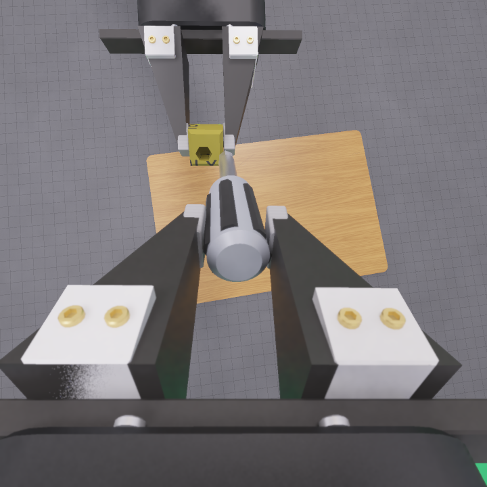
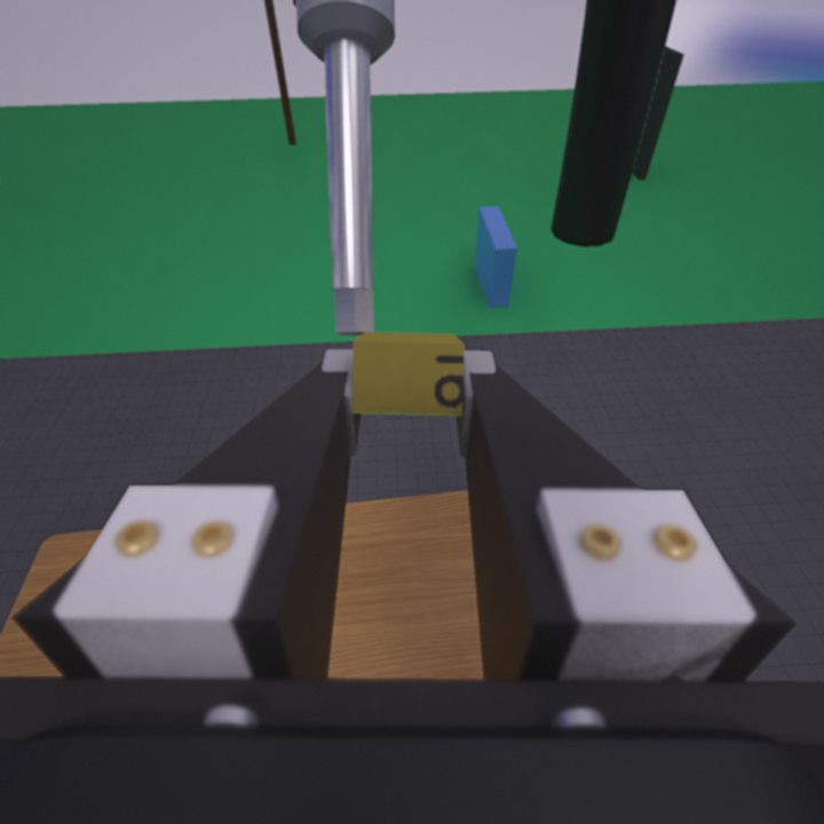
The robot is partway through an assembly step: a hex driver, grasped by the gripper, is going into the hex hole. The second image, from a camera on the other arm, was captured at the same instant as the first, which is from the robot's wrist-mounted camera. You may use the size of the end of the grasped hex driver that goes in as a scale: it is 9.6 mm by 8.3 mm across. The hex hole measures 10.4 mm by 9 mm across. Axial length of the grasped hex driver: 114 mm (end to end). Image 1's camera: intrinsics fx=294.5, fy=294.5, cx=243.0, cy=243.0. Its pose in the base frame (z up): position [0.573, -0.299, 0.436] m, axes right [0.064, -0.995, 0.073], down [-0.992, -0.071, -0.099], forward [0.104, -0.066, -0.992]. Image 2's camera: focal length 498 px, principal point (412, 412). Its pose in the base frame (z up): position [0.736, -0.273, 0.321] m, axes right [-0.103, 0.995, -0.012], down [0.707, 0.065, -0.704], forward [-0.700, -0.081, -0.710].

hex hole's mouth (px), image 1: (203, 153)
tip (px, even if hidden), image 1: (226, 157)
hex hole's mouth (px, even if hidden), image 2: (417, 337)
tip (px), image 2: (354, 335)
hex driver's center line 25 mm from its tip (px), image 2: (351, 220)
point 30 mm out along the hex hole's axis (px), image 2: (420, 198)
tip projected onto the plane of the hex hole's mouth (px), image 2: (354, 336)
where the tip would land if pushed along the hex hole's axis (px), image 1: (226, 157)
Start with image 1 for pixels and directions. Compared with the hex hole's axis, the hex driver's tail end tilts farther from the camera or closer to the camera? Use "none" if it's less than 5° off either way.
none
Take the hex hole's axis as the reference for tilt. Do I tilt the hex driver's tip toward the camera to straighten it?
Yes.
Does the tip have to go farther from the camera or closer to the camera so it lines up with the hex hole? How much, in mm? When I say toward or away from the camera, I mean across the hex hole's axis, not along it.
0.4 mm closer
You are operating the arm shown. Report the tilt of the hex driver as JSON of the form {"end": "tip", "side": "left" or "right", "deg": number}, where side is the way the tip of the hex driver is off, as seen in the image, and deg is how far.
{"end": "tip", "side": "left", "deg": 2}
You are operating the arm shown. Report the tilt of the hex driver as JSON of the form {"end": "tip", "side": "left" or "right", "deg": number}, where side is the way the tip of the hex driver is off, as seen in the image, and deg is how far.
{"end": "tip", "side": "left", "deg": 2}
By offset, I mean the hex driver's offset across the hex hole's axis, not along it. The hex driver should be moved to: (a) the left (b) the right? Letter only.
a
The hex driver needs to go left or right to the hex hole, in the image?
Left
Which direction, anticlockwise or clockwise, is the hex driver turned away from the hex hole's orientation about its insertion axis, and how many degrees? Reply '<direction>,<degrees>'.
clockwise,21
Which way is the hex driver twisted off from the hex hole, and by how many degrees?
Clockwise, 21°
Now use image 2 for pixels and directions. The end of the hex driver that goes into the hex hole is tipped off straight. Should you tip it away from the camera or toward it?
toward
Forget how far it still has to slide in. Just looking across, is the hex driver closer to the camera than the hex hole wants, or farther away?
farther away
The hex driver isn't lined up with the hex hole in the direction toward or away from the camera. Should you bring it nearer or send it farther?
Nearer
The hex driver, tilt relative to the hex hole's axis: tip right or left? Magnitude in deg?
2° right
